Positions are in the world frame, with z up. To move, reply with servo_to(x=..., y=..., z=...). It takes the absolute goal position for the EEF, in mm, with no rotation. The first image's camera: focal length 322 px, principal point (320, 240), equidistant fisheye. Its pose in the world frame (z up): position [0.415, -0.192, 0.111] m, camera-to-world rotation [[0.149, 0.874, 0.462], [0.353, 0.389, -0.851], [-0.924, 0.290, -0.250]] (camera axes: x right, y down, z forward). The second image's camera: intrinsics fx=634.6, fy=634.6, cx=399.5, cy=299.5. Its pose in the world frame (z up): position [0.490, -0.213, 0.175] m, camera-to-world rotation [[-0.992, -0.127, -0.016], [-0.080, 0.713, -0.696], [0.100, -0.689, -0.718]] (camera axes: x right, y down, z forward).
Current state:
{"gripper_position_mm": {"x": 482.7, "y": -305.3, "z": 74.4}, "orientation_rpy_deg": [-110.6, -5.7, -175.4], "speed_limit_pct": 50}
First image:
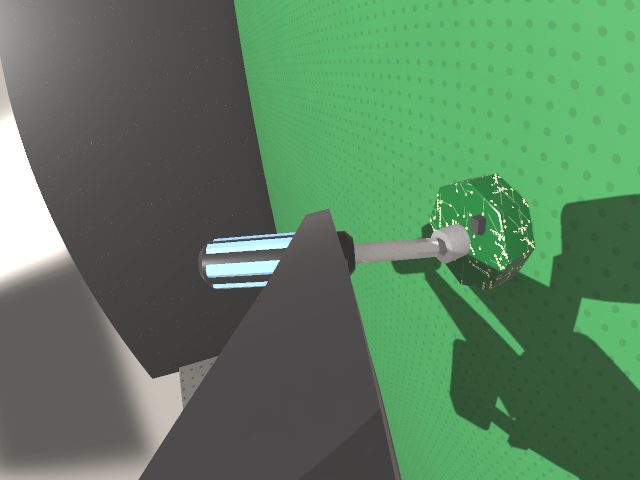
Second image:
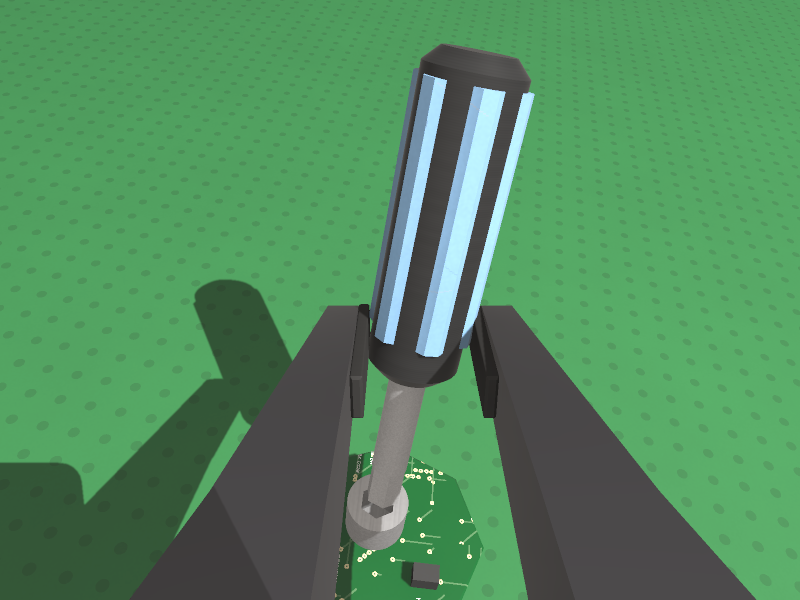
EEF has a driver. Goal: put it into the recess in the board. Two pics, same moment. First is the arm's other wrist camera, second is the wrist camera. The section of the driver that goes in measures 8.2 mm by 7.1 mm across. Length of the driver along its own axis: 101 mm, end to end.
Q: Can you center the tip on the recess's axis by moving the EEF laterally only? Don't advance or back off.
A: servo_to(x=483.5, y=-305.3, z=74.4)
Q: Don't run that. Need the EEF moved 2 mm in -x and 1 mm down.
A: servo_to(x=480.7, y=-305.3, z=73.4)
